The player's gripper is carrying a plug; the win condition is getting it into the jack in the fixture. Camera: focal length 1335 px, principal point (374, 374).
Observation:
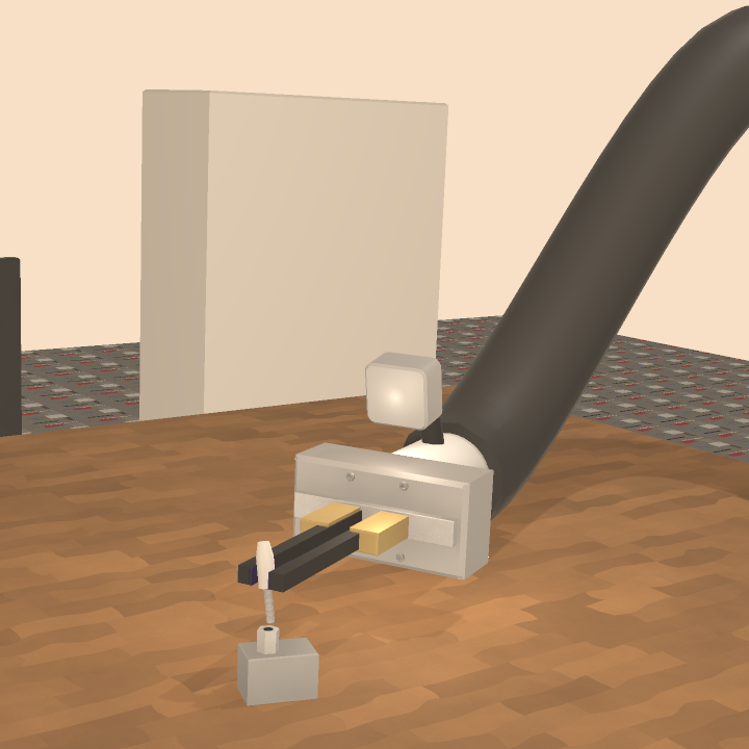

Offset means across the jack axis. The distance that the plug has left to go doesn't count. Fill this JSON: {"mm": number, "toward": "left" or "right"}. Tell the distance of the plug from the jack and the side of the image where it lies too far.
{"mm": 1.2, "toward": "right"}
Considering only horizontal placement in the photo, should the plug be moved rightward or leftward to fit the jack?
It should be moved leftward.
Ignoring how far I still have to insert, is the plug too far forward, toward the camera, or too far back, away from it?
It's too far back.
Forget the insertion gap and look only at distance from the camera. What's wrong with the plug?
Too far from the camera.
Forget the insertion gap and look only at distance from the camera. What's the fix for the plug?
Move it toward the camera.
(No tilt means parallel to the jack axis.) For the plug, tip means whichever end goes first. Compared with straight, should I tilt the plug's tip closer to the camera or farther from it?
Farther from the camera.
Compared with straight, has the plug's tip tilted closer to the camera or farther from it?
Closer to the camera.
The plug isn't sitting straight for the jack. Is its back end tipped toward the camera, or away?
Away
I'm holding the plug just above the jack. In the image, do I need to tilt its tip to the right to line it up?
No
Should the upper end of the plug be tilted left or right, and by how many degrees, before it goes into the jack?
Right, 7 degrees
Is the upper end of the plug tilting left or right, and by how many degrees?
Left, 7 degrees
